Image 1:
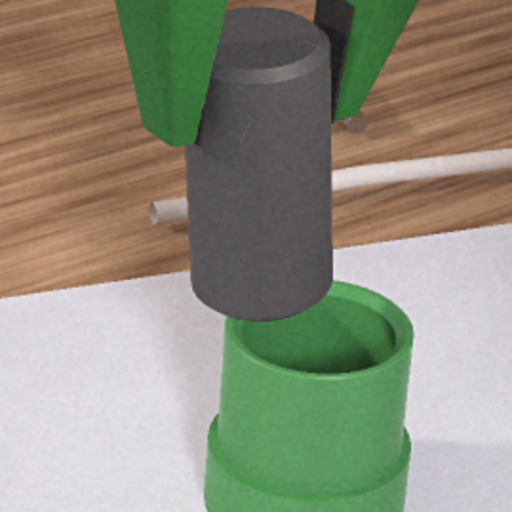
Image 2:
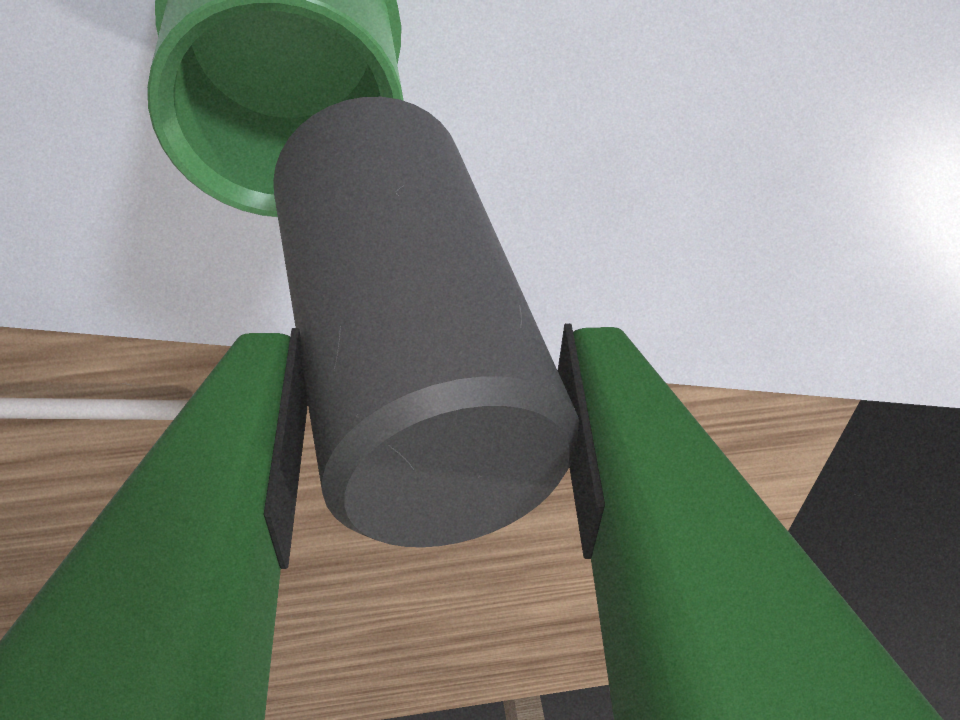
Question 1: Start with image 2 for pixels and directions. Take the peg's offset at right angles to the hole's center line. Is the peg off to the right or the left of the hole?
It's off to the right.
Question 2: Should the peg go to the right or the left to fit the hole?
It should go to the left.
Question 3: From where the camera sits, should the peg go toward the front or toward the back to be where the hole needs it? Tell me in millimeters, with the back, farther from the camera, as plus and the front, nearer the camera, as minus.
-3.1 mm
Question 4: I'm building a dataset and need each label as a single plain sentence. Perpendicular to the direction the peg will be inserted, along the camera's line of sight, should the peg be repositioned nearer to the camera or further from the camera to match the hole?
It should be repositioned nearer to the camera.
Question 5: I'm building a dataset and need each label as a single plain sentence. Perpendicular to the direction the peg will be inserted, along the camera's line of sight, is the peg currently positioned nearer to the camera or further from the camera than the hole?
It is positioned further from the camera.
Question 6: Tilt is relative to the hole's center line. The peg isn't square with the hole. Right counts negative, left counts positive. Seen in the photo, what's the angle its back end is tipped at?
-6.1°
